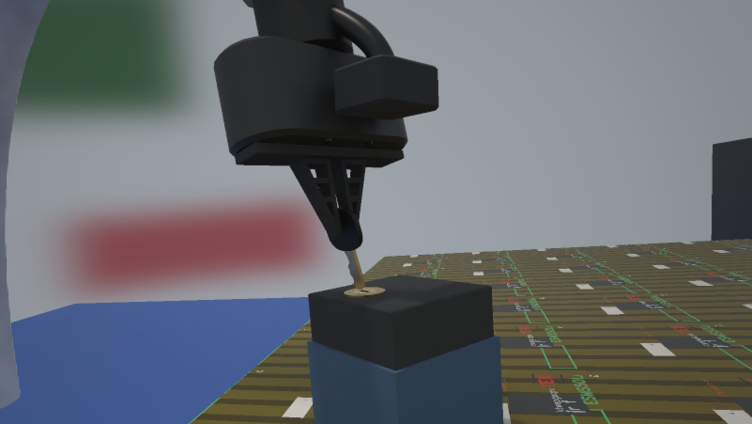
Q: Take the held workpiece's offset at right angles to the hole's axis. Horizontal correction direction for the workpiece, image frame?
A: right

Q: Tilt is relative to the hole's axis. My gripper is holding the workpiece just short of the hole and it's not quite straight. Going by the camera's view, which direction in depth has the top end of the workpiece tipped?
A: Toward the camera

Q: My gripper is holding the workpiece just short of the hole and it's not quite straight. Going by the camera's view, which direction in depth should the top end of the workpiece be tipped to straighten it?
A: Away from the camera

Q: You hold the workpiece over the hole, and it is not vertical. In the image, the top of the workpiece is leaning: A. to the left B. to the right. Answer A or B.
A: A

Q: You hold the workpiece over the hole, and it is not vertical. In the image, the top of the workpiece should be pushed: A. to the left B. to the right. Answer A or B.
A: B
